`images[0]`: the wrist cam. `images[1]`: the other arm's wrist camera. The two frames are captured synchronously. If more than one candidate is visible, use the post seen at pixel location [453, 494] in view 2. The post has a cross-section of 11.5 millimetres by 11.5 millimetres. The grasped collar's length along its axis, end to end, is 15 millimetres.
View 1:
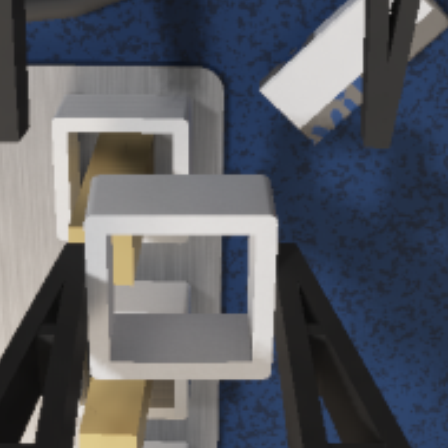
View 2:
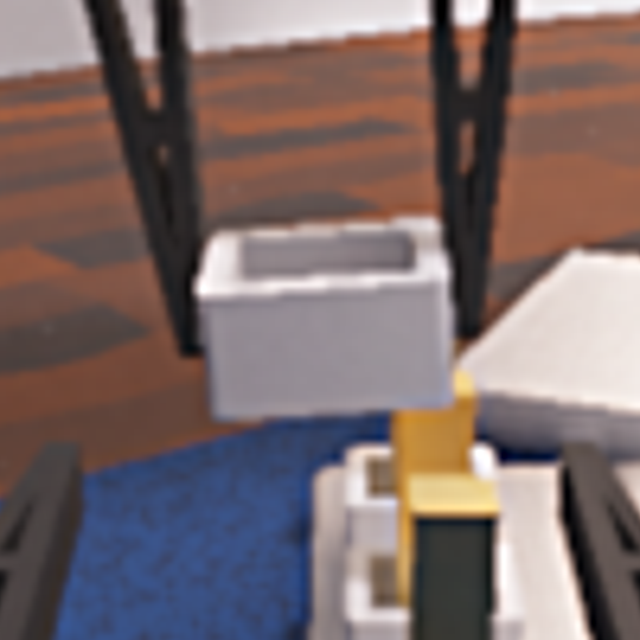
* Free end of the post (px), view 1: [100, 256]
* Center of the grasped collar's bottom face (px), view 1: [180, 254]
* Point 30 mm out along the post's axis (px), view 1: [78, 342]
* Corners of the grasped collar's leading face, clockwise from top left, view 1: [90, 174], [270, 174], [264, 329], [96, 329]
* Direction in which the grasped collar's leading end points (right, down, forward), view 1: [0.00, -0.48, 0.88]
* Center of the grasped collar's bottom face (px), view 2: [333, 375]
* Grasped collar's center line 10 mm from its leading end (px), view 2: [327, 295]
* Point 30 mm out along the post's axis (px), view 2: [457, 273]
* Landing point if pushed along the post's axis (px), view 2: [334, 530]
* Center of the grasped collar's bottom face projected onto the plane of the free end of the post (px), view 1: [187, 202]
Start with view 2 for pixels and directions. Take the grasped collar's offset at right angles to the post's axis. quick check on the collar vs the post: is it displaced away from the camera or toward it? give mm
toward the camera, 12 mm
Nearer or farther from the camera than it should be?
nearer
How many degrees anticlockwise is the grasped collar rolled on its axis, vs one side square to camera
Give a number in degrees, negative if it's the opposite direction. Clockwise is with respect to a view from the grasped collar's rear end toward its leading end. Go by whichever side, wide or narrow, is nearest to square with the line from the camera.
-2
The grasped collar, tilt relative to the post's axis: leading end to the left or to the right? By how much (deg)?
3° right
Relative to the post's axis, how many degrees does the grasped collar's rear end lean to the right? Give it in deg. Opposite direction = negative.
-3
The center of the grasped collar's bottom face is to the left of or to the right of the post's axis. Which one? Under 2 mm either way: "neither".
Left
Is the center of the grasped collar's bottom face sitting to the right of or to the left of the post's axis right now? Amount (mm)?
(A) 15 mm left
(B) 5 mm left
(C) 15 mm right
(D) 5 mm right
A
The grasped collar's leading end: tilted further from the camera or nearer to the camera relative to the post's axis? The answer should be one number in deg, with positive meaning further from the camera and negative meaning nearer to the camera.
0
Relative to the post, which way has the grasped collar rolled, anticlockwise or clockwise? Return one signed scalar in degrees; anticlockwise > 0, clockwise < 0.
0
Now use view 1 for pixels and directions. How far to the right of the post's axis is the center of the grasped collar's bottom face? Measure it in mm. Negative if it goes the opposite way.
+13
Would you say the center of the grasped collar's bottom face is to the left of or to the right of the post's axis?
Right
